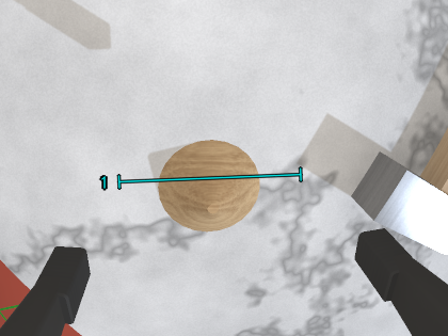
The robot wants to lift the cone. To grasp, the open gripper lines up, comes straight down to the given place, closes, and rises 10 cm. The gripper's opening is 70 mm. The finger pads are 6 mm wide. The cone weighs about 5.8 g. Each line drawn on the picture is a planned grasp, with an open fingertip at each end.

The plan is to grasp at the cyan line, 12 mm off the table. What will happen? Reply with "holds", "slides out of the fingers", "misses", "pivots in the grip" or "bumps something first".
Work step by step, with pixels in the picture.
Open fingertips: (119, 181) and (300, 174)
Way in: clear.
The fingers overlap it by 3 mm from their tips.
They meet a corner or a slope.
That's too steep for friction to hold.
Answer: slides out of the fingers
